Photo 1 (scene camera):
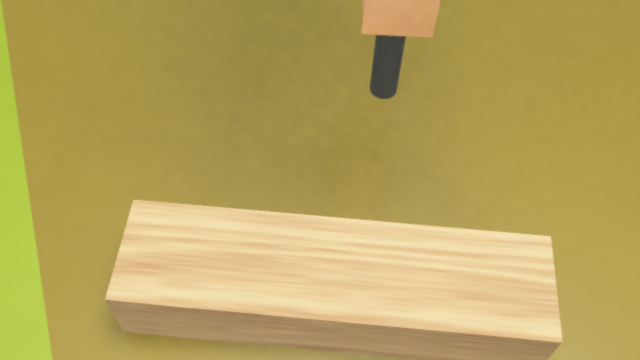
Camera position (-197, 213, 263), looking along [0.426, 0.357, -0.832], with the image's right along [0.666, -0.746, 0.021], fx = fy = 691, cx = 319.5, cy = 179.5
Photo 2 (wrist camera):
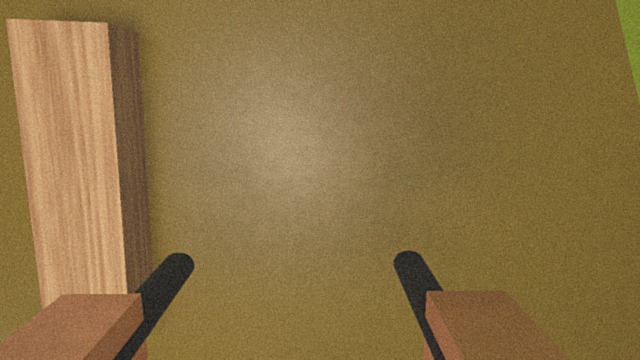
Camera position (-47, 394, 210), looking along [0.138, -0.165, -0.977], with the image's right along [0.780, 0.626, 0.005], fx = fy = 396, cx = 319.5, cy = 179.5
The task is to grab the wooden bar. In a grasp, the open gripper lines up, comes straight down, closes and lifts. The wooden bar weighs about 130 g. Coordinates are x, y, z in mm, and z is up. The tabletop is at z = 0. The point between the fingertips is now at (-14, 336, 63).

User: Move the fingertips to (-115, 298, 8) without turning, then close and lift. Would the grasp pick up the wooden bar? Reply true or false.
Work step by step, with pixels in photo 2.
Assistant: Open fingertips: (22, 157) and (174, 155)
Their height above the table: 8 mm
Way in: clear.
The fingers overlap it by 23 mm from their tips.
Width at the pads: 42 mm
Once gripped, the pads press on it head-on.
Weight: about 130 g
Center of mass: (93, 197), 20 mm horizontally from the middle of where it's gripped
The pads can hold that.
Answer: true
